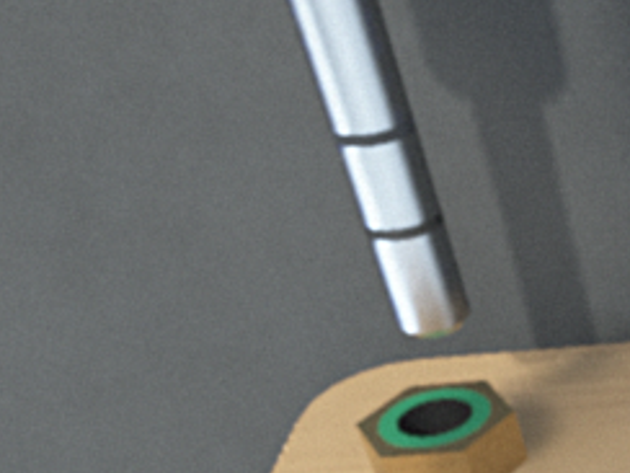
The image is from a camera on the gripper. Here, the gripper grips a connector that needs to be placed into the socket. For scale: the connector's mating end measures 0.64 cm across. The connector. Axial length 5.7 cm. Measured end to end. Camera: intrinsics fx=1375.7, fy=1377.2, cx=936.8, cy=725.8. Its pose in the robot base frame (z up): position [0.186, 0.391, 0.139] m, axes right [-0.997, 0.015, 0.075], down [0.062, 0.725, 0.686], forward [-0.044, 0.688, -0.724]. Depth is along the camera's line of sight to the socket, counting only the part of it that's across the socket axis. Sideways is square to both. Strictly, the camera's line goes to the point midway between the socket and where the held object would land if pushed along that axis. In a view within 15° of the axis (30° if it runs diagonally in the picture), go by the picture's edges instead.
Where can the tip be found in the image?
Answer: [437, 325]
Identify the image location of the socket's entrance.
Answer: [435, 417]
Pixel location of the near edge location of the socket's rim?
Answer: [440, 435]
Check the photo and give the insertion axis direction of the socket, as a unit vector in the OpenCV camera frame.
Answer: [0.05, 0.72, 0.69]
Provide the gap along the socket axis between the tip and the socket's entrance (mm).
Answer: 7 mm
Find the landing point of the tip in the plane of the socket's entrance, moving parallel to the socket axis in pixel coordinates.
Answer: [460, 397]
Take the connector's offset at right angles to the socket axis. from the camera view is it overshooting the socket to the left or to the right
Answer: to the right
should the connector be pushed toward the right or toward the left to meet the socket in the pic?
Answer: toward the left
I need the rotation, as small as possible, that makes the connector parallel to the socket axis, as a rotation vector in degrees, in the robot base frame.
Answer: [0, 0, 0]
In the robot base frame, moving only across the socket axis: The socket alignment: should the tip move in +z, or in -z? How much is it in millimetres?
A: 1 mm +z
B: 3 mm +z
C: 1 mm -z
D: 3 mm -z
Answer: B
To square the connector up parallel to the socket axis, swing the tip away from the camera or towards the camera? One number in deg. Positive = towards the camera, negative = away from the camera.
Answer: 0.1
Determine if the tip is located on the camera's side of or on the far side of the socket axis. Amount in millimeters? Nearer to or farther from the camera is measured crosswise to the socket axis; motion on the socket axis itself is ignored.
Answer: far side, 2 mm
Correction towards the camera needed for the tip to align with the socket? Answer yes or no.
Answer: yes
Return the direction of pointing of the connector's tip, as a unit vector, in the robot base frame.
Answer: [-0.03, 1.00, 0.00]
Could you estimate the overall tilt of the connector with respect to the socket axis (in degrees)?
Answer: 0.2 deg
